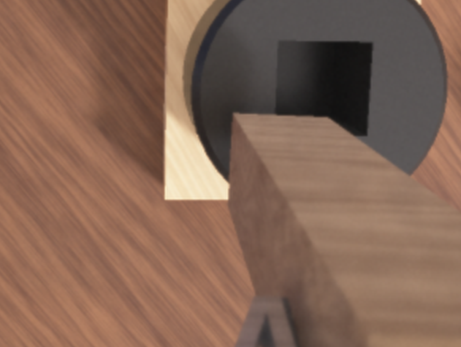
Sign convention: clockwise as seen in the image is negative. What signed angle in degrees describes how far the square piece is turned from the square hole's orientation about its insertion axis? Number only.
-2
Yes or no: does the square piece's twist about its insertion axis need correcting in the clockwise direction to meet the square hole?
No
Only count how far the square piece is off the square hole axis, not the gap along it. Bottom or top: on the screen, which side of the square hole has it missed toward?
bottom
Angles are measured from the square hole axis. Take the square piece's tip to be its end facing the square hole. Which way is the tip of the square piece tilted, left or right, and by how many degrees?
Right, 2 degrees
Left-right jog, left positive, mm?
-12 mm
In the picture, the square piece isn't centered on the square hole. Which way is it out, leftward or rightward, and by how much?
Leftward, 12 mm
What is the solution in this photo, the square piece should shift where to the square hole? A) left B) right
B
